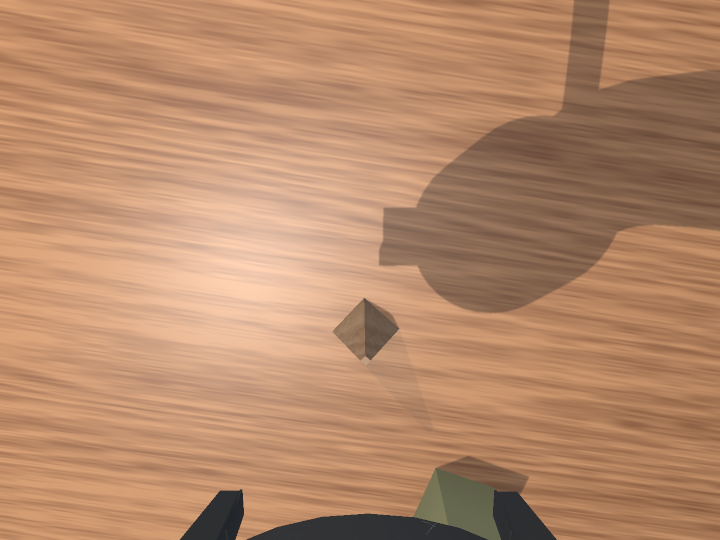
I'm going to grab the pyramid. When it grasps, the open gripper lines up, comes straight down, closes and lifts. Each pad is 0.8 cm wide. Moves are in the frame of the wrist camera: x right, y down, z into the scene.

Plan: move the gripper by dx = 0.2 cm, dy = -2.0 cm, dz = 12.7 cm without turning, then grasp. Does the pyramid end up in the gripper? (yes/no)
yes

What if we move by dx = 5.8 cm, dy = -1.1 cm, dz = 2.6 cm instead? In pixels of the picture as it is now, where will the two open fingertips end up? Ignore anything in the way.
[432, 433] and [644, 433]

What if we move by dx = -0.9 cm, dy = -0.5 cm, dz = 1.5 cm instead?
[225, 464] and [451, 464]

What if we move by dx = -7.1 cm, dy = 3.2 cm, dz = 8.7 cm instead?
[133, 482] and [288, 482]

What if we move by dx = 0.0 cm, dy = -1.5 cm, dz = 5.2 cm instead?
[273, 400] and [456, 400]

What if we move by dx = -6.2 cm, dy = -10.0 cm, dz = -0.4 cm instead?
[16, 148] and [271, 147]

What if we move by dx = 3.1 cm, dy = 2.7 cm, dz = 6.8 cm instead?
[355, 492] and [525, 492]

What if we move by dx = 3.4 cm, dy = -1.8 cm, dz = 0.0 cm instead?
[361, 439] and [612, 440]
